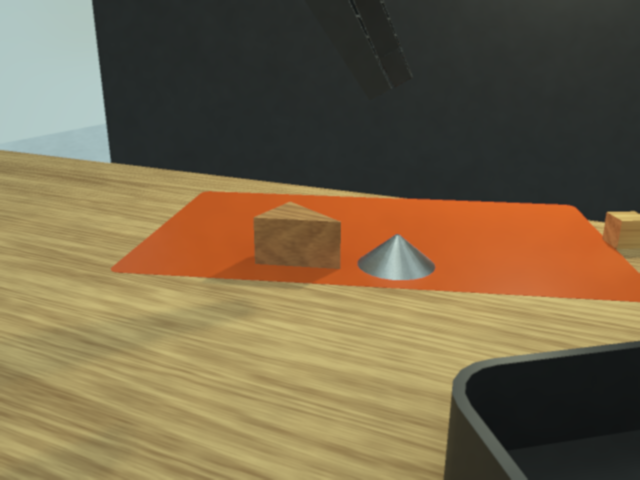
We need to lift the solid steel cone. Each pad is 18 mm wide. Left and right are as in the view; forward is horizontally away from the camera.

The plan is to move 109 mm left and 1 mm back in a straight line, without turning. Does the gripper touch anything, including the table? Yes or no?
No
